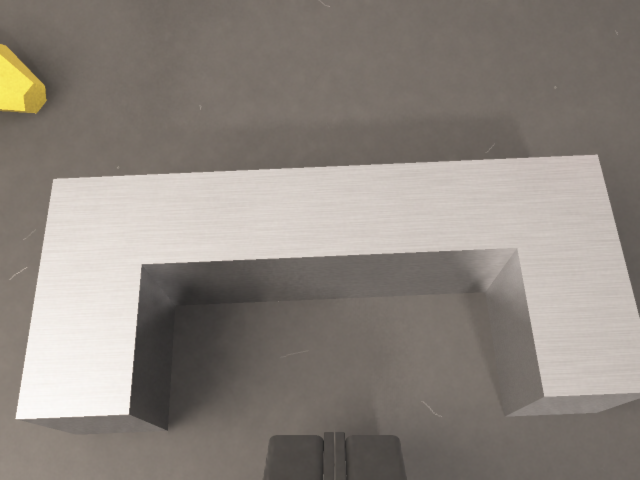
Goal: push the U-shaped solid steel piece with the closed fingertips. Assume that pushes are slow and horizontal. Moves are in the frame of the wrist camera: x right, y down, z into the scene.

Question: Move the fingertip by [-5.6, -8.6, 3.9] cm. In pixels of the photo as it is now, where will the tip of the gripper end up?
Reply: [153, 144]

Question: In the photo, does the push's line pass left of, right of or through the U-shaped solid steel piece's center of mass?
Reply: Left of it

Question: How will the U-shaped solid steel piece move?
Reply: It slides, and turns clockwise by about 35° (seen from above).
